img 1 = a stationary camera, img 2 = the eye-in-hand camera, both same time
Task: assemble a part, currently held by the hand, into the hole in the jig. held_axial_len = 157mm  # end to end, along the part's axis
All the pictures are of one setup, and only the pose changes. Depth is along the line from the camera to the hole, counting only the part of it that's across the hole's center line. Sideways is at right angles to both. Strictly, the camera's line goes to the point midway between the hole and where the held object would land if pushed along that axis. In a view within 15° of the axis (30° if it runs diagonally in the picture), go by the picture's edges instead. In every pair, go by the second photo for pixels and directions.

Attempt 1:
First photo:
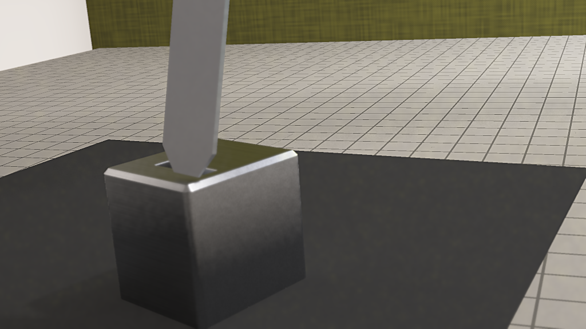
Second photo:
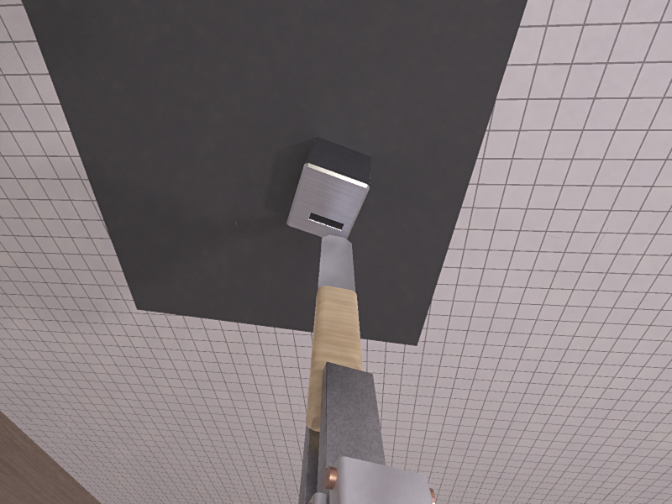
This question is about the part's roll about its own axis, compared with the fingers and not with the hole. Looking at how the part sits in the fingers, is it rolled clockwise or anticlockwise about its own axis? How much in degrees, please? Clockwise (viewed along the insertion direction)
Anticlockwise, 7°
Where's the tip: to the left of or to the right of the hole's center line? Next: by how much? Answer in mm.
Right, 9.4 mm
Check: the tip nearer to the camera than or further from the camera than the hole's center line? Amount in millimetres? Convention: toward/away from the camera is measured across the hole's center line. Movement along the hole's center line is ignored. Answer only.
Further, 9.7 mm
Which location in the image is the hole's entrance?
(326, 221)

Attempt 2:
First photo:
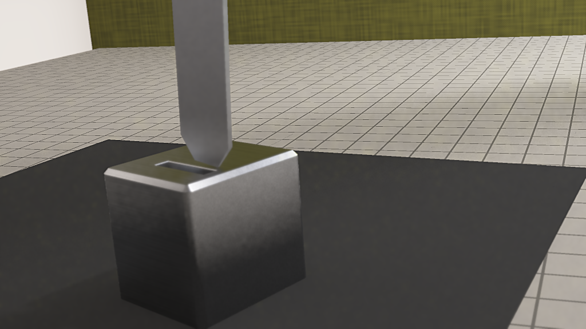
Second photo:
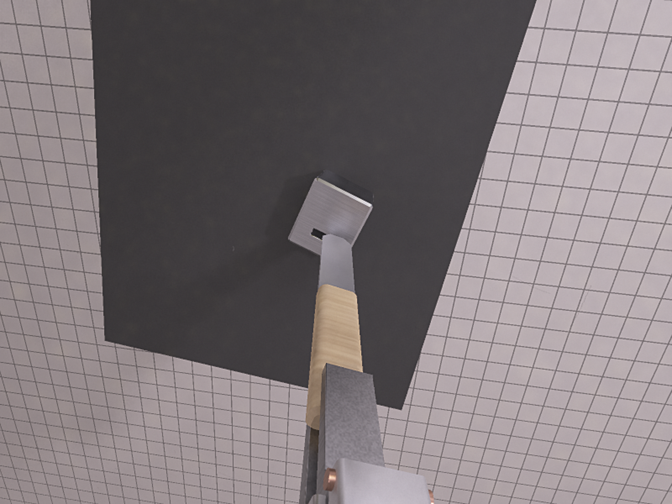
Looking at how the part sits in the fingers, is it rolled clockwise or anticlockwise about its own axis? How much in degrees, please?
Clockwise, 1°
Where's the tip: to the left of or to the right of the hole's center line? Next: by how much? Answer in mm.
Right, 5.6 mm
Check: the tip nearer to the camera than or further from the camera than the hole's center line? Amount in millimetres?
Nearer, 4.6 mm
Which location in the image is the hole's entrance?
(327, 238)

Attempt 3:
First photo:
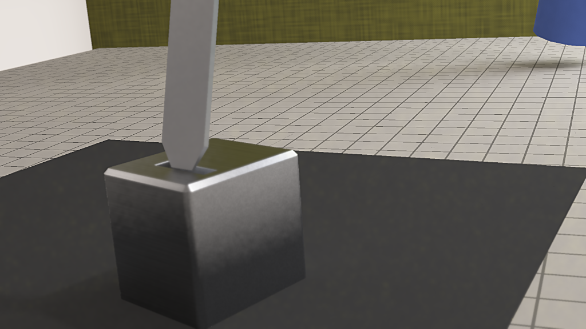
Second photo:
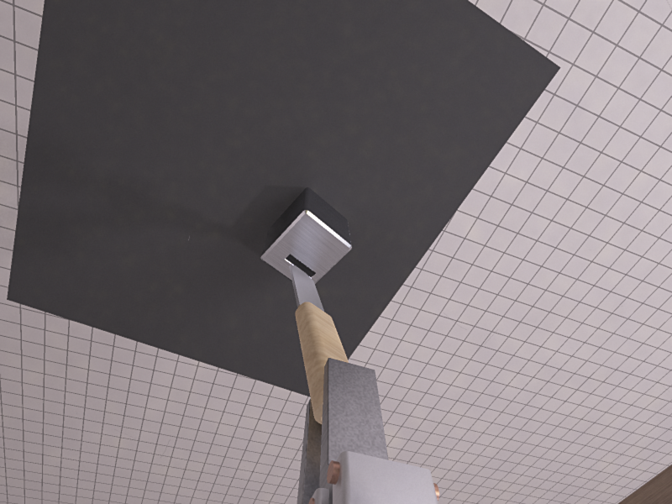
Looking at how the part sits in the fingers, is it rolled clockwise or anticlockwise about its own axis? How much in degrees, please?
Clockwise, 23°
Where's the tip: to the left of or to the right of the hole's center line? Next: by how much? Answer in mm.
Left, 0.1 mm
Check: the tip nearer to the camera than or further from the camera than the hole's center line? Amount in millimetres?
Further, 3.0 mm
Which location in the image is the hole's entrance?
(300, 266)

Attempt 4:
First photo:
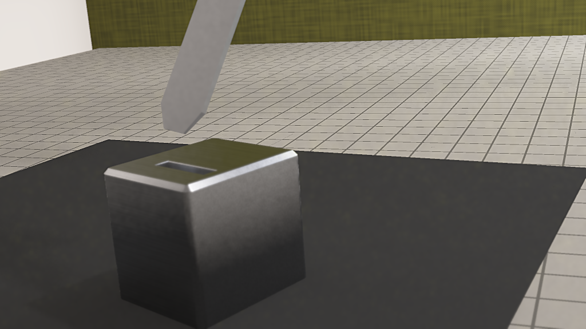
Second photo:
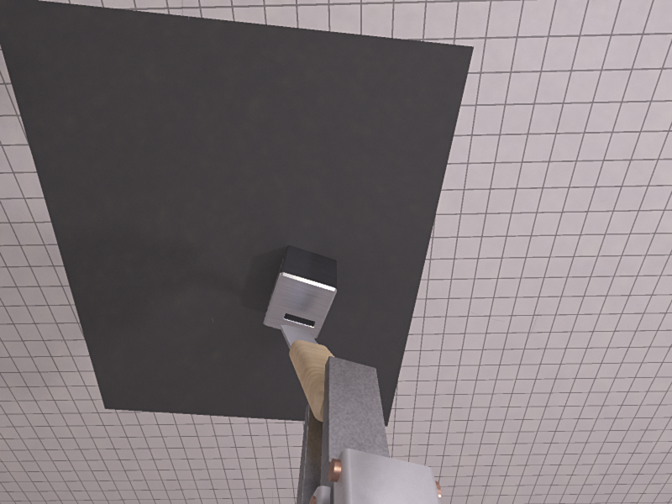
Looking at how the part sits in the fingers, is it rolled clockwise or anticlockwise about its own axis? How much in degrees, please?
Clockwise, 1°
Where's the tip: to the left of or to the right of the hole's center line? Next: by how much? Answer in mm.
Left, 4.2 mm
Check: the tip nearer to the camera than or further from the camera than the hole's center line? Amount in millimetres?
Nearer, 1.4 mm
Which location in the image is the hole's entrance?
(299, 320)
